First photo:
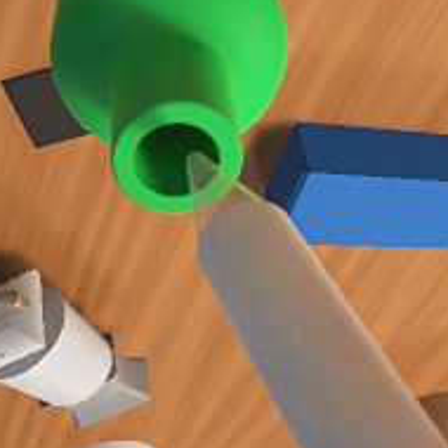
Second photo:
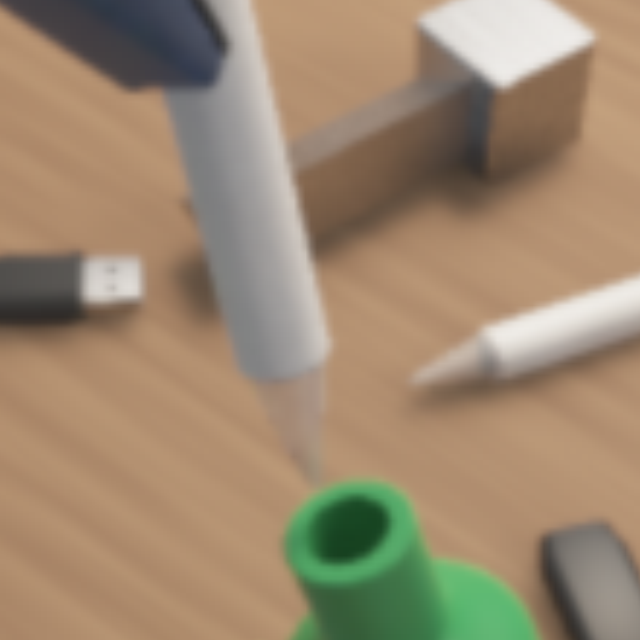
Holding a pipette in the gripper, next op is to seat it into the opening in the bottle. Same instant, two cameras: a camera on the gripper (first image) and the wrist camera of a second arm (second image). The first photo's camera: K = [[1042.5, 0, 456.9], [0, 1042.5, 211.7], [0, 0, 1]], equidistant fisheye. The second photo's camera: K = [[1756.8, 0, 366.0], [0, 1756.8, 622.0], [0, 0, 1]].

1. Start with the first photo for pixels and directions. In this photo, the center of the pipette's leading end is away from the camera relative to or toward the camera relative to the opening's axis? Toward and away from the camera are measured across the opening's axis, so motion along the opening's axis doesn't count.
Toward
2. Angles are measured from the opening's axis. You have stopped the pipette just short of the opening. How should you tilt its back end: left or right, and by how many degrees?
Left, 14°
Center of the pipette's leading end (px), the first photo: (193, 158)
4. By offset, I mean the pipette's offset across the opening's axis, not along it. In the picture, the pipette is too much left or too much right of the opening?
Too much right
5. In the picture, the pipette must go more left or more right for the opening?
More left
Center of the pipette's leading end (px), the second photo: (315, 485)
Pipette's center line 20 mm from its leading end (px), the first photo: (249, 251)
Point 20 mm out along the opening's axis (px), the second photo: (300, 419)
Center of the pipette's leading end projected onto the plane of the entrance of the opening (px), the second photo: (327, 513)
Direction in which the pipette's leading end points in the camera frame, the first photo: [-0.49, -0.53, 0.70]
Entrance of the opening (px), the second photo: (347, 530)
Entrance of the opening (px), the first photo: (176, 160)
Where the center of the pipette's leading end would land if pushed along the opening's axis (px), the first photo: (191, 135)
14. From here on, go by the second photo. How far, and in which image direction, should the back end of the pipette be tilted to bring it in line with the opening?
8° to the left
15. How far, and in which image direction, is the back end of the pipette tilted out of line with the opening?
8° to the right
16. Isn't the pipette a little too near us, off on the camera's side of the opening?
No
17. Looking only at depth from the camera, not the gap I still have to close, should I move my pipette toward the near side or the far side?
Toward the near side.
